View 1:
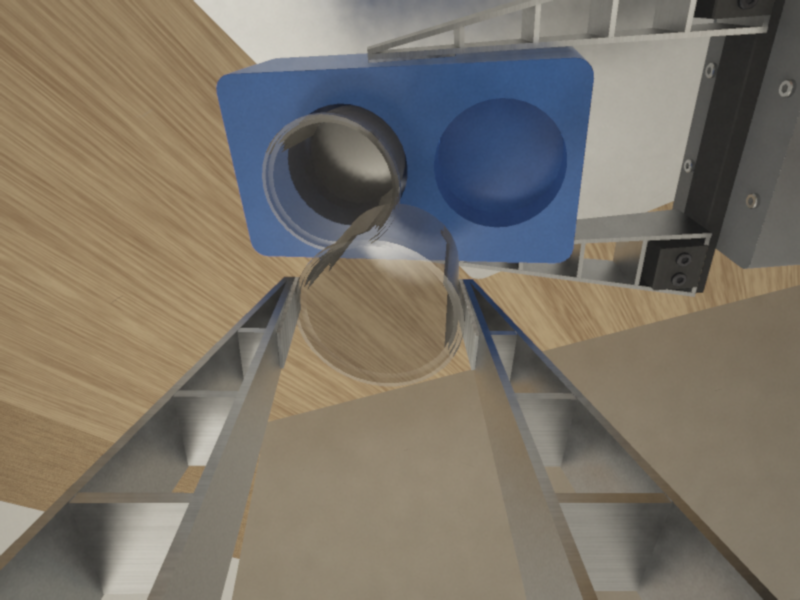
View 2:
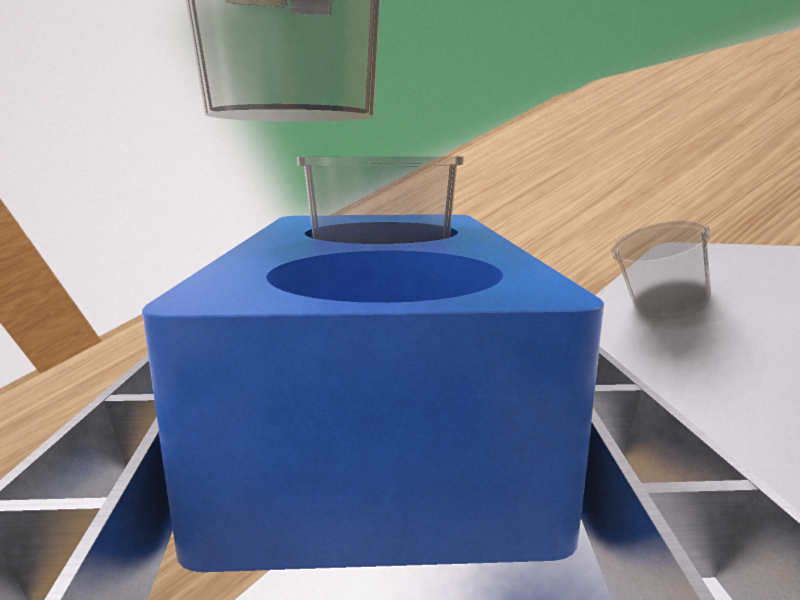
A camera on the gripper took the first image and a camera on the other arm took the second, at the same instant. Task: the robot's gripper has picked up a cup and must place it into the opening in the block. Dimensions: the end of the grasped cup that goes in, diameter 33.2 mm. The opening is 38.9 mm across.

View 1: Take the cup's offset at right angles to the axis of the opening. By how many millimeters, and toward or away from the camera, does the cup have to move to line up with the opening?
23.8 mm toward the camera.
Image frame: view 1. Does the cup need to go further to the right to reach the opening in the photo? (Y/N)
Y
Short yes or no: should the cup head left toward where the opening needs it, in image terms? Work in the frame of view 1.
No
